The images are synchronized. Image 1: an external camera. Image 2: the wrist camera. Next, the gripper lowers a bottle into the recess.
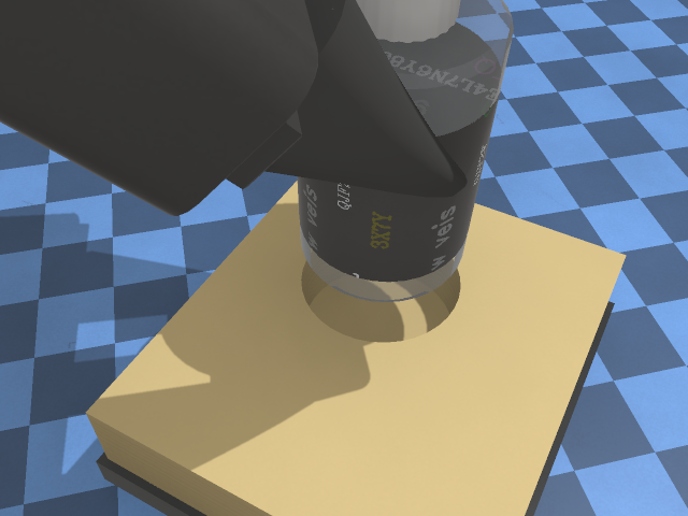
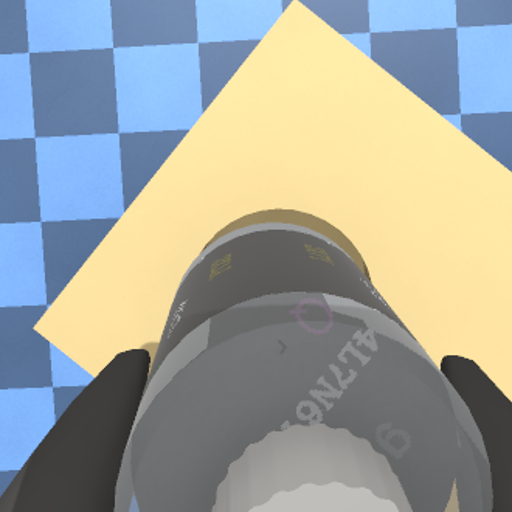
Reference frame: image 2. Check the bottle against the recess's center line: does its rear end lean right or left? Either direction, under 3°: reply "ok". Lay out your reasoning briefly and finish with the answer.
Leading end at (272, 320)
50 mm back along its center line: (292, 426)
If it were straight, that would be at (260, 426)
The difference has a component of 31.9 px right
At about 6.71 px/mm, that's 31.9 / 6.71 = 4.8 mm
Its rear end leans asin(4.8 / 50) = 6° that way, so its leading end points left
Answer: right
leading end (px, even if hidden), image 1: (381, 239)
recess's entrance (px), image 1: (380, 278)
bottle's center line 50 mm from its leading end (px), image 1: (394, 97)
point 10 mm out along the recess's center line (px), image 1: (382, 254)
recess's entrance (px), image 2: (279, 301)
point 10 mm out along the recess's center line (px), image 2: (278, 314)
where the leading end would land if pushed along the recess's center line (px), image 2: (274, 301)
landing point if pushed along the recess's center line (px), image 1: (380, 275)
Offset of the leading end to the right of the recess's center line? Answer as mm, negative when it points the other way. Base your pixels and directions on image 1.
-0.2
